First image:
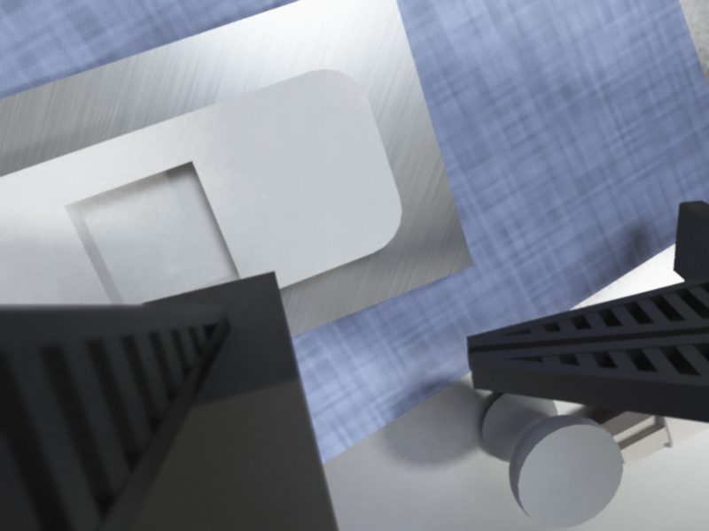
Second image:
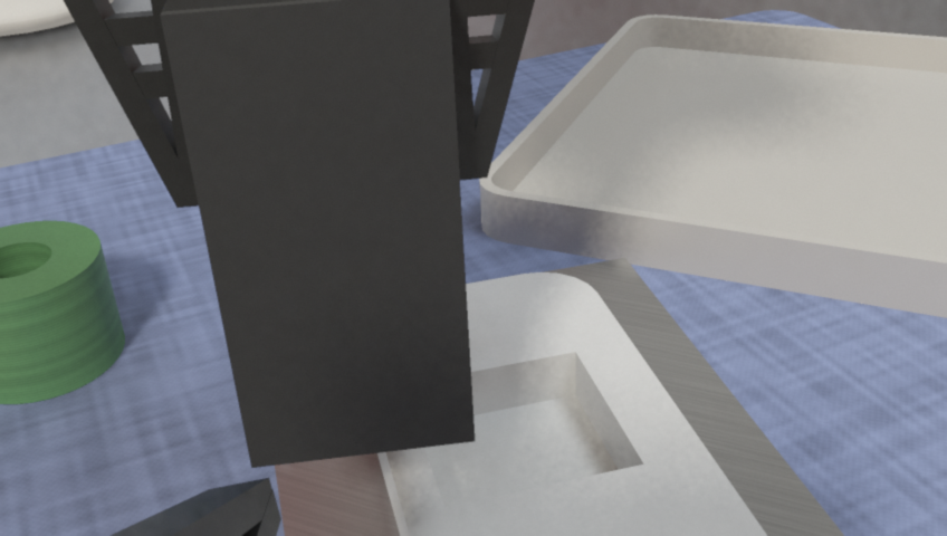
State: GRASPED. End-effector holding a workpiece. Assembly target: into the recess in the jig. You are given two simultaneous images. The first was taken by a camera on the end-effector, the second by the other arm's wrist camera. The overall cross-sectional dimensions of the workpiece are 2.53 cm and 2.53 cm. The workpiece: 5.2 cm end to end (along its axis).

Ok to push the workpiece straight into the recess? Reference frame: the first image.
No. Turn the workpiece 7° anticlockwise, as seen from its tail end. Move the workpiece 14.2 mm to the left and 18.2 mm toward the top of the picture. Then push it straight in.

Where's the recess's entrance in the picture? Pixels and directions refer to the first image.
(156, 243)

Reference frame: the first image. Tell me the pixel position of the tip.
(226, 346)

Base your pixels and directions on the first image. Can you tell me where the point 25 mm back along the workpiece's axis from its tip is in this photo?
(221, 403)

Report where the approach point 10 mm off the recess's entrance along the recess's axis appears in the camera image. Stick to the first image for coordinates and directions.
(148, 252)

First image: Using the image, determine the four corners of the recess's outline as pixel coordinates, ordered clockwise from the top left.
(63, 205), (192, 160), (240, 278), (121, 323)

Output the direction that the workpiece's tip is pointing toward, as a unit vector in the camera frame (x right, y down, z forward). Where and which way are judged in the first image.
[-0.19, -0.21, 0.96]

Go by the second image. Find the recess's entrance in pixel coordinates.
(516, 422)

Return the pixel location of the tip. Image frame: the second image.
(360, 389)

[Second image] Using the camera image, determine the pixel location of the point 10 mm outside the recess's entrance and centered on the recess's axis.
(514, 364)

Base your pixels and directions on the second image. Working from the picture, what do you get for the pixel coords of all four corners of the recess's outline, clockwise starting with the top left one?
(403, 385), (575, 351), (644, 464), (444, 507)

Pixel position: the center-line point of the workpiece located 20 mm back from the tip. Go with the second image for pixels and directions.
(343, 248)

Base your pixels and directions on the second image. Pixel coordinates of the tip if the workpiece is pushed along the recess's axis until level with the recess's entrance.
(373, 489)

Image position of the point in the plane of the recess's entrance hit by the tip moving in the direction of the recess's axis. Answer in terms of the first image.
(228, 321)
